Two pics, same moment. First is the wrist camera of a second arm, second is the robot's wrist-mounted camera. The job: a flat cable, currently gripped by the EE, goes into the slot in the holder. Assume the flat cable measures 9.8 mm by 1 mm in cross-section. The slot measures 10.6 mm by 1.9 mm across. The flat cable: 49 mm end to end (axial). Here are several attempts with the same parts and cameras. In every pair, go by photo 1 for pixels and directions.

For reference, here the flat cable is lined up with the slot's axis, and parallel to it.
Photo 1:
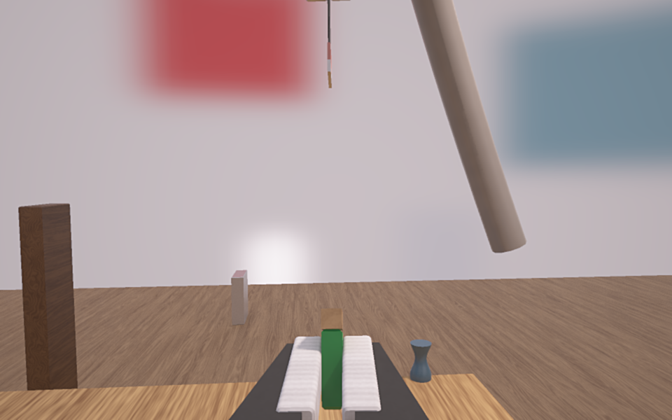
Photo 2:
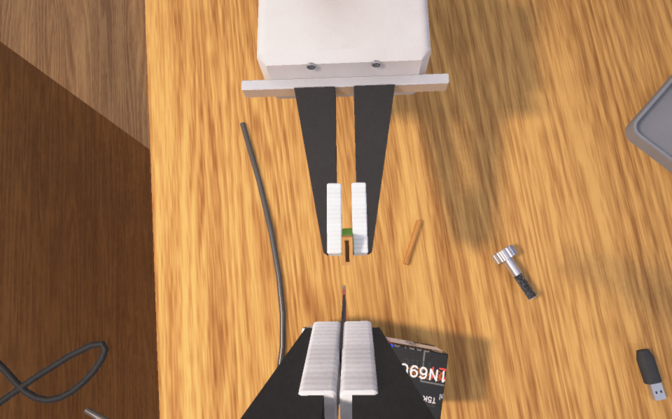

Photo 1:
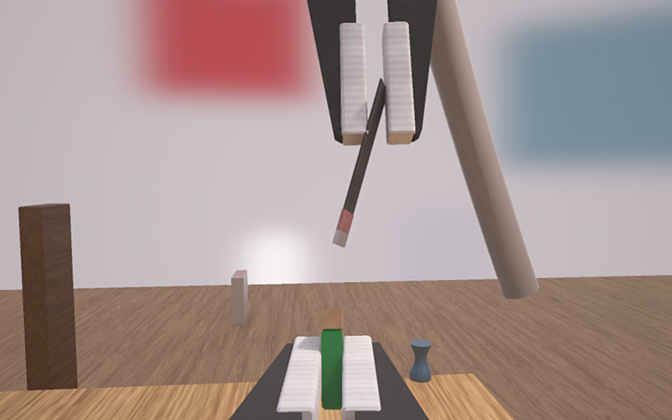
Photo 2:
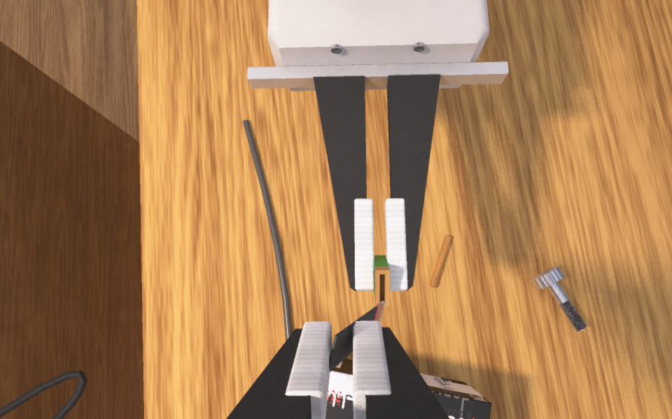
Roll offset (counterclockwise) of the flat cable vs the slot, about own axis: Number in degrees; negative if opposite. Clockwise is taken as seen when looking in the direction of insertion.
-14.2
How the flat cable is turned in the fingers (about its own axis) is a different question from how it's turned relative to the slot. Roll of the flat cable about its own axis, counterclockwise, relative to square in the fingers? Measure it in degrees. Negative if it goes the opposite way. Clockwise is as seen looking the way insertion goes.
-16.5
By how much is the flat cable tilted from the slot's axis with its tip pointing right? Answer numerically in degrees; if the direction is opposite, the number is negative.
-16.7
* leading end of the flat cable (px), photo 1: (338,245)
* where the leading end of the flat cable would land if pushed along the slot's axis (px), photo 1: (339,311)
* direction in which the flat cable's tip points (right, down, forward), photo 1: [-0.27, 0.96, -0.10]

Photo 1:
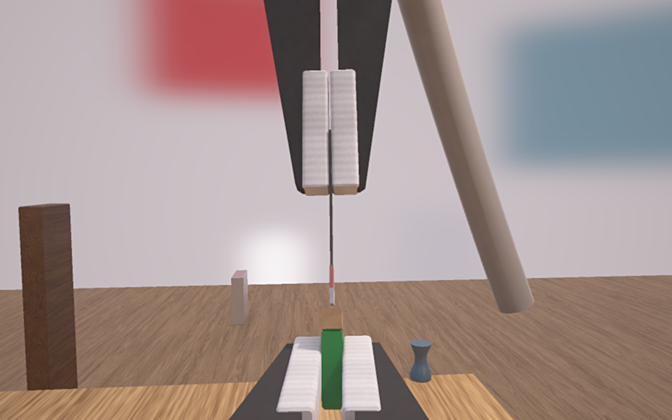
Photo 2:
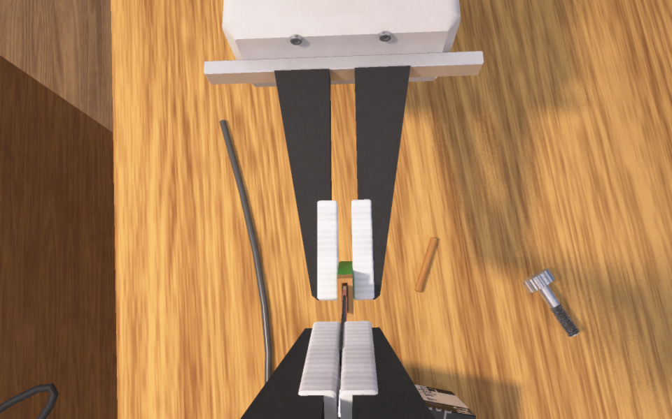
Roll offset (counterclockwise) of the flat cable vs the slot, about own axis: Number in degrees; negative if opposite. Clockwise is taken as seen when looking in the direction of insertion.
0.0
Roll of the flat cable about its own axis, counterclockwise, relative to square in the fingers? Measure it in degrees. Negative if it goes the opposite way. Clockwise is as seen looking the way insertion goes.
0.0
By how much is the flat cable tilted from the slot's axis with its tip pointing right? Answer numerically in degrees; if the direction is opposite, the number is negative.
0.0
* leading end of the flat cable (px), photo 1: (332,304)
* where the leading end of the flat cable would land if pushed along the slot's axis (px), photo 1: (332,310)
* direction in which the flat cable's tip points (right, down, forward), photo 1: [0.01, 0.96, -0.27]

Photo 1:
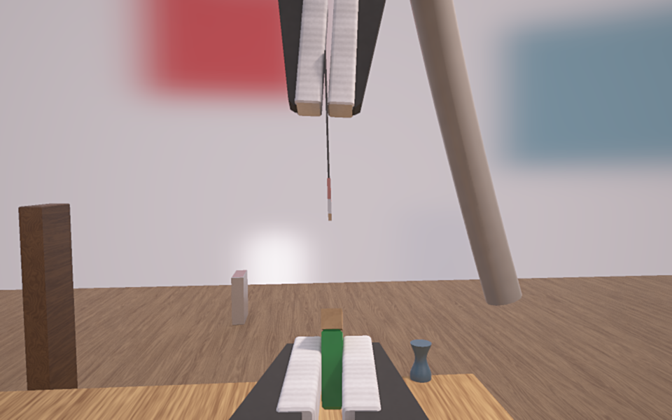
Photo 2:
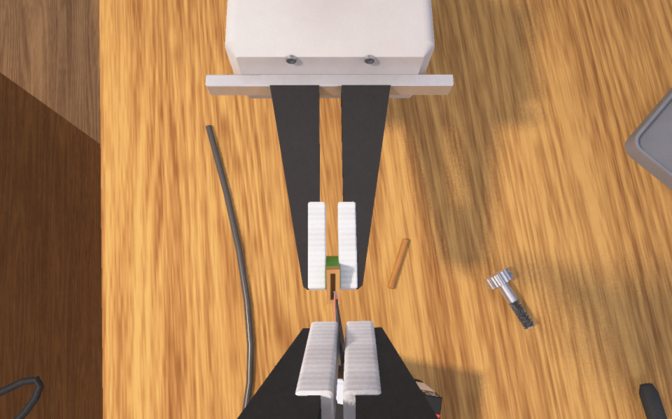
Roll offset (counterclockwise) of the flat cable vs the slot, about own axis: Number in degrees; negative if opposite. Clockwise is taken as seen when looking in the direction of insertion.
1.4
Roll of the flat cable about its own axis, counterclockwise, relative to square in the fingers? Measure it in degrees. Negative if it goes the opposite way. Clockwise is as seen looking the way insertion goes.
0.2
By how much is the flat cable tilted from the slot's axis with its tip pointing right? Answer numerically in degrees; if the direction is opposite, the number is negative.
1.0
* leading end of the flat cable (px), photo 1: (329,217)
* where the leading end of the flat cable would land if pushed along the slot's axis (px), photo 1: (330,310)
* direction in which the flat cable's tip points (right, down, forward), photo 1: [0.03, 0.97, -0.22]

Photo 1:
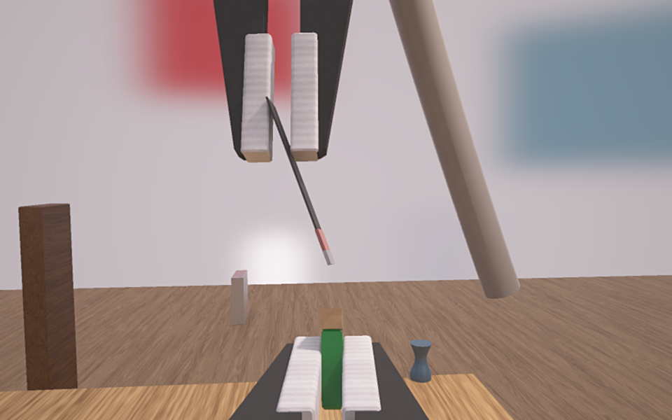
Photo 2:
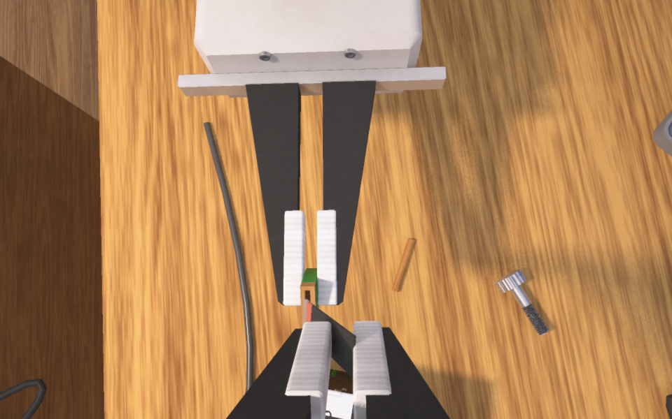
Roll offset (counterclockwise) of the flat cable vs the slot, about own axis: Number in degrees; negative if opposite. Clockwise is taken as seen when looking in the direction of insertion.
-6.4
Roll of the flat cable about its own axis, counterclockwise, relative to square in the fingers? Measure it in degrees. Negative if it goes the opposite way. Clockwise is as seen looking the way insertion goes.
-5.1
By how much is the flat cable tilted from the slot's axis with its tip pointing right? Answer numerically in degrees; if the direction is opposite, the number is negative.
20.1
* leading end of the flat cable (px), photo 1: (331,264)
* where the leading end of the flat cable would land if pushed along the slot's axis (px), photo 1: (332,310)
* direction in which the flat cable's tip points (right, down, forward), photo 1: [0.36, 0.93, -0.12]
